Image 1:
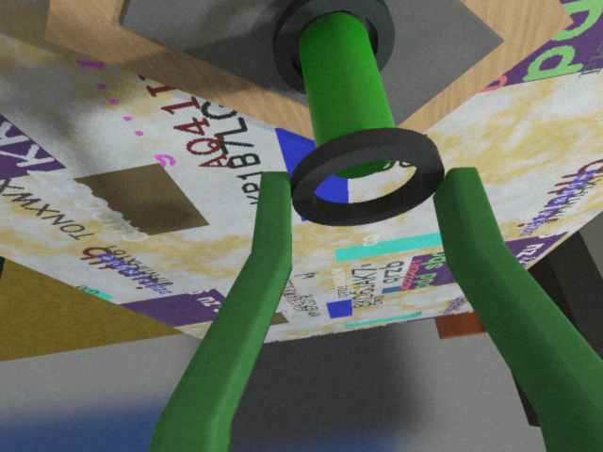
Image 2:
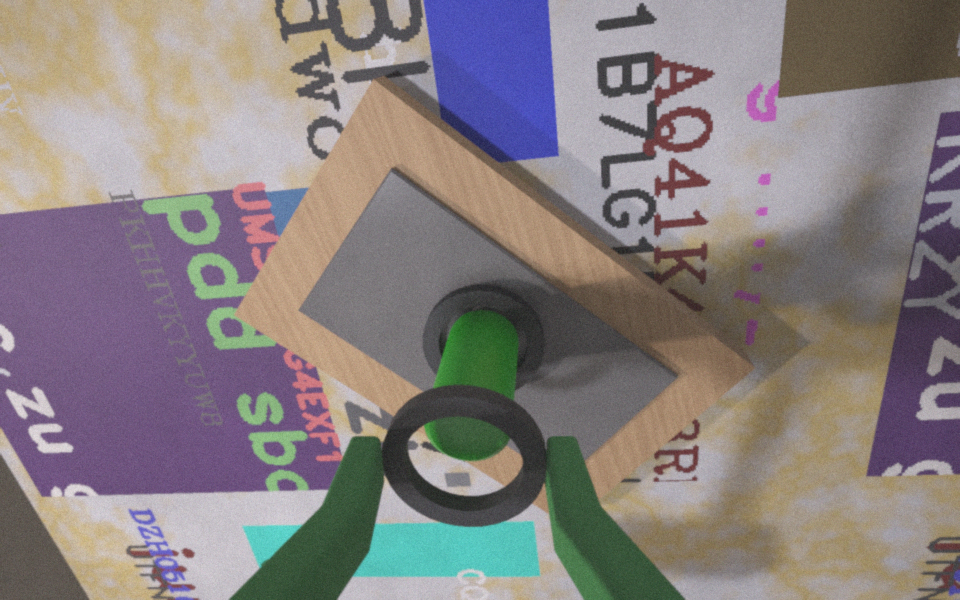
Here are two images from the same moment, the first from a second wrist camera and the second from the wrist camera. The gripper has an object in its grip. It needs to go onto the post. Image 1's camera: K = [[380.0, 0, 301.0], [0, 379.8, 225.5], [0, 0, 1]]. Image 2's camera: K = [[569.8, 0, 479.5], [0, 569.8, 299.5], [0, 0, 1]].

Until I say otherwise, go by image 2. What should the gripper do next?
It's lined up and straight, so guide it straight on.
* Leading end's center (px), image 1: (363, 176)
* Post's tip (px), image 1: (359, 159)
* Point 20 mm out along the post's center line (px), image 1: (373, 219)
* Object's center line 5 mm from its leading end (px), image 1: (366, 191)
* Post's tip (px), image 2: (466, 431)
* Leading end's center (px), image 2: (465, 451)
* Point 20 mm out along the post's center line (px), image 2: (456, 484)
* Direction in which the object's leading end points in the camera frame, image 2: [0.10, -0.43, 0.90]
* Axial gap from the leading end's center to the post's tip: 6.6 mm
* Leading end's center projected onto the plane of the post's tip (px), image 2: (468, 435)
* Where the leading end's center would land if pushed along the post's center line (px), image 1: (358, 157)

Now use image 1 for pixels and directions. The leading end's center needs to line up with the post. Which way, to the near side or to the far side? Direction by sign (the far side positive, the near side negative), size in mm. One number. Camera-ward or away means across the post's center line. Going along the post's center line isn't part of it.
1.3

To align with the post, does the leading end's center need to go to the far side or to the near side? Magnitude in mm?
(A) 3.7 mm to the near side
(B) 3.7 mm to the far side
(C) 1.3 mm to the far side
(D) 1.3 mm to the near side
C
